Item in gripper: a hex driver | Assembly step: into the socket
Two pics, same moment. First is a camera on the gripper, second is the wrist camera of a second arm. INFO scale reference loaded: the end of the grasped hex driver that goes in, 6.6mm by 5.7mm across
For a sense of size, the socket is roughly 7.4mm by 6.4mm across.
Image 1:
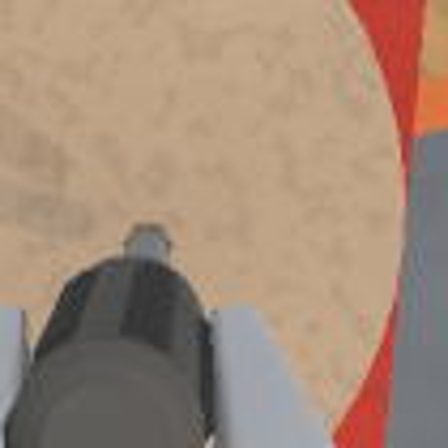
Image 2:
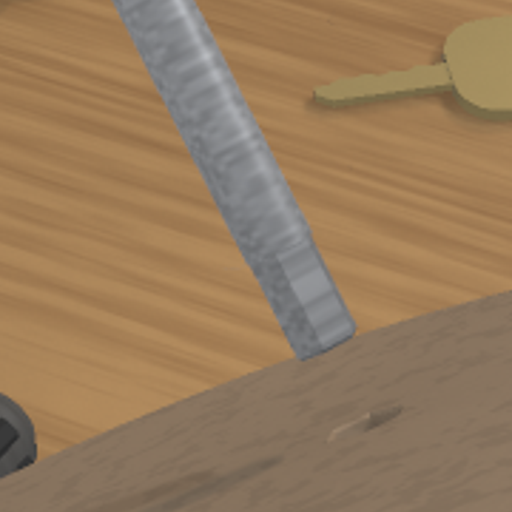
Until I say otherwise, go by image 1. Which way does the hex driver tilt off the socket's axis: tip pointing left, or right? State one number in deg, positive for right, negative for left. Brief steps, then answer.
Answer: Tip at (148, 251)
50 mm back along its center line: (130, 332)
If it were straight, that would be at (157, 358)
The difference has a component of 27.1 px left
At about 9.11 px/mm, that's 27.1 / 9.11 = 3.0 mm
Its tail end leans asin(3.0 / 50) = 3° that way, so its tip points right
Answer: 3
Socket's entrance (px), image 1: (147, 246)
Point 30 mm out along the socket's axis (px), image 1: (151, 300)
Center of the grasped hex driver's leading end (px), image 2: (329, 346)
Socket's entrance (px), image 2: (364, 423)
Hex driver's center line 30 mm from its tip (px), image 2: (179, 52)
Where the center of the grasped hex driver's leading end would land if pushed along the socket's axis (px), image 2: (360, 422)
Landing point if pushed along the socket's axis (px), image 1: (147, 239)
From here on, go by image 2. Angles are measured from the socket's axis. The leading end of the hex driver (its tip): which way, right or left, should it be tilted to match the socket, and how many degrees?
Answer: Left, 4°
